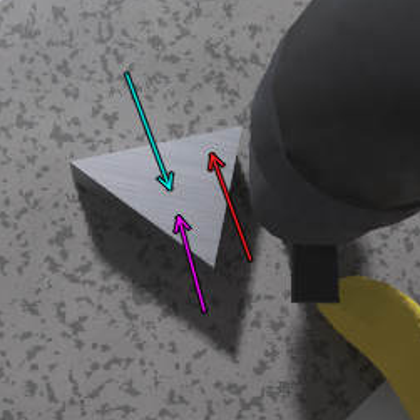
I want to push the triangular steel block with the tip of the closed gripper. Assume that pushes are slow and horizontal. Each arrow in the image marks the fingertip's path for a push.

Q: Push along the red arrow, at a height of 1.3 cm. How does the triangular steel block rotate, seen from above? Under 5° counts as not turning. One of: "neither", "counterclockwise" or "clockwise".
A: counterclockwise
